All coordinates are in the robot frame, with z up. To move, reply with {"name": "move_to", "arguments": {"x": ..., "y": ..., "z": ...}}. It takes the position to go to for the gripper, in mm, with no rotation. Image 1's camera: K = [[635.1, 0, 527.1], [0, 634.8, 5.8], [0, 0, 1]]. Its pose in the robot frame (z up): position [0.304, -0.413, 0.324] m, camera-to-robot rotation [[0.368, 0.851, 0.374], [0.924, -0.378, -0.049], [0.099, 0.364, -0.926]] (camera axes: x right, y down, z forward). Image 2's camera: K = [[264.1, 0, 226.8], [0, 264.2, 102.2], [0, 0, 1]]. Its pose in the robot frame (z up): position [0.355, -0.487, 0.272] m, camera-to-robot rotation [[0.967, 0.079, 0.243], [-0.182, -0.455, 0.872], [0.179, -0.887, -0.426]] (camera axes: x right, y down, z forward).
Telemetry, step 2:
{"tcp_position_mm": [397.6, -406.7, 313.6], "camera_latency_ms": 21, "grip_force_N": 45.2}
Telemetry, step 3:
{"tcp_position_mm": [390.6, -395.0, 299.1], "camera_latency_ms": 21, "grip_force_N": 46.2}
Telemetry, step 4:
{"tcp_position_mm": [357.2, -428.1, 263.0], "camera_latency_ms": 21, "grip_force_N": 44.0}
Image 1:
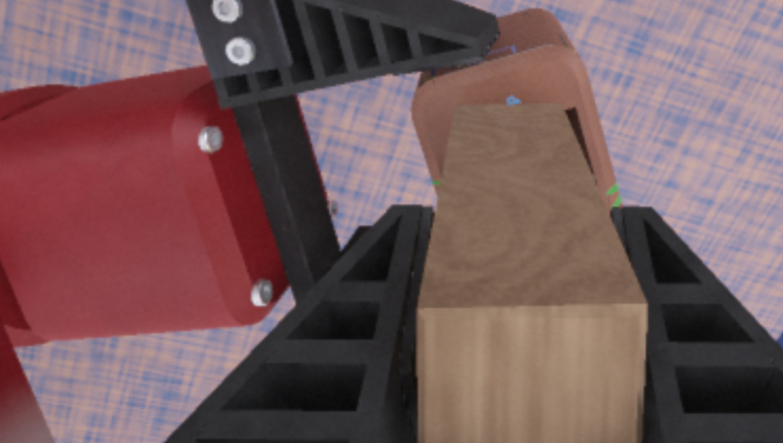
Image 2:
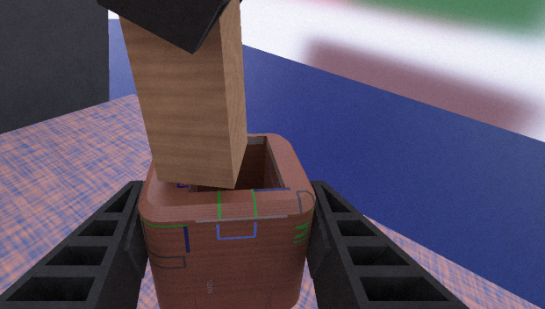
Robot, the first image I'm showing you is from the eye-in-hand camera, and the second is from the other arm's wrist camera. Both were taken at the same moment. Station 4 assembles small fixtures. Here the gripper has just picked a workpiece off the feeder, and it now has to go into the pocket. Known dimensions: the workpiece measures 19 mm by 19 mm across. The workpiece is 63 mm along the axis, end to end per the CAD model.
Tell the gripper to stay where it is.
{"name": "move_to", "arguments": {"x": 357.2, "y": -428.1, "z": 263.0}}
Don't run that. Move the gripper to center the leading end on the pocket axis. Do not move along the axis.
{"name": "move_to", "arguments": {"x": 364.6, "y": -426.5, "z": 264.3}}
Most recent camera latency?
21 ms
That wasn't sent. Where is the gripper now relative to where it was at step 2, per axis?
[-40.4, -21.4, -50.6]
